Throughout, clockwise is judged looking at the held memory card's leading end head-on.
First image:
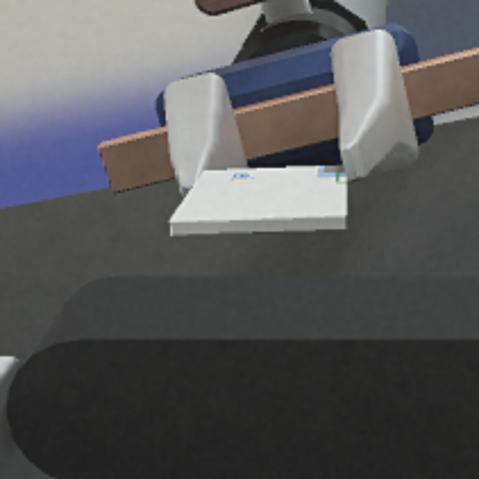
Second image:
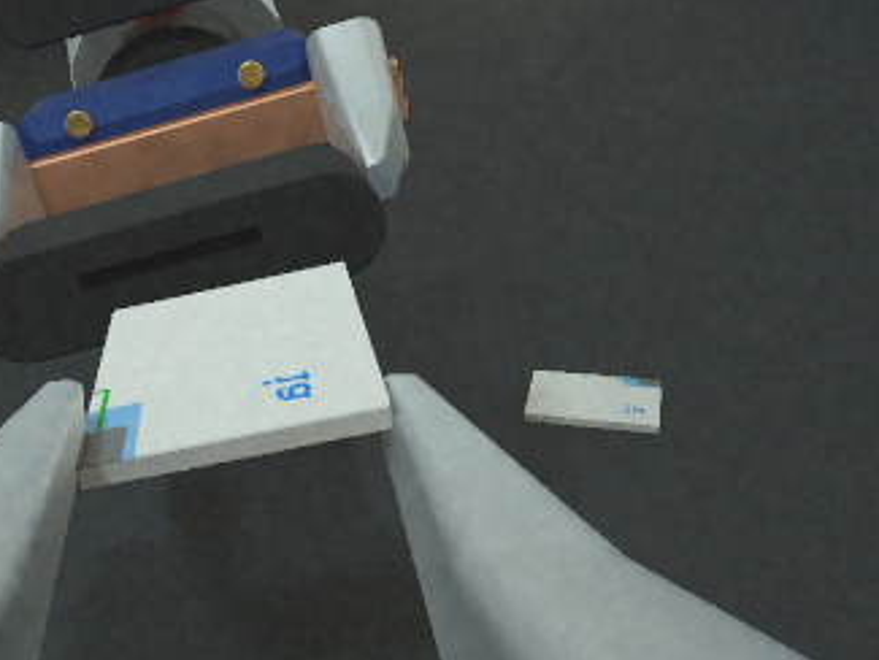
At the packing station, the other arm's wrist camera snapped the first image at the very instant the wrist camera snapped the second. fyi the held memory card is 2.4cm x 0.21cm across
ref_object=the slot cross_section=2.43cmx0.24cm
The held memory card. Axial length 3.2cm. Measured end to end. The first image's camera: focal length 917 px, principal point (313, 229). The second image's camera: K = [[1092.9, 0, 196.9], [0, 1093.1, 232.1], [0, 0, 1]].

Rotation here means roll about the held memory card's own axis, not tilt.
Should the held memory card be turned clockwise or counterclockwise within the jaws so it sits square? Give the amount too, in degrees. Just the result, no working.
Counterclockwise, 12°
